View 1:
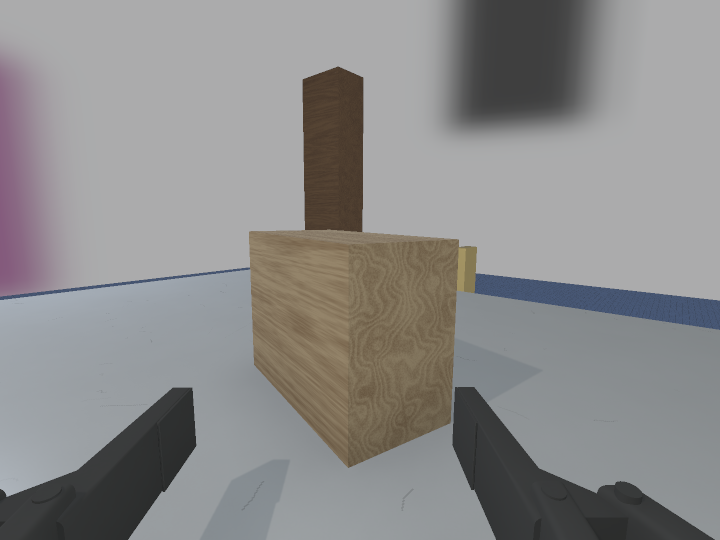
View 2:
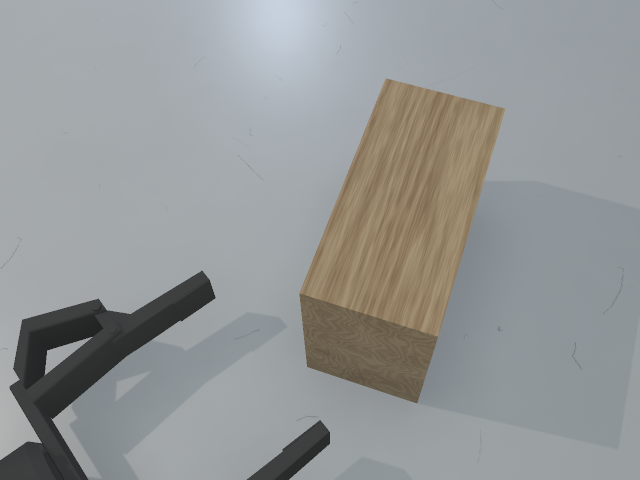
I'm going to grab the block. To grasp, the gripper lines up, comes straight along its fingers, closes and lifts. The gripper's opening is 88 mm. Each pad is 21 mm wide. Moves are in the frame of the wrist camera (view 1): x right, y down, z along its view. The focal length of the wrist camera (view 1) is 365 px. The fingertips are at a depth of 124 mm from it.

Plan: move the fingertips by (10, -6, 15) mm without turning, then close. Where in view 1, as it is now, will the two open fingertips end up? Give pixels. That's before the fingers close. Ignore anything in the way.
(239, 384) and (469, 384)

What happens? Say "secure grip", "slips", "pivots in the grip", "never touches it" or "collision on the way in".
never touches it
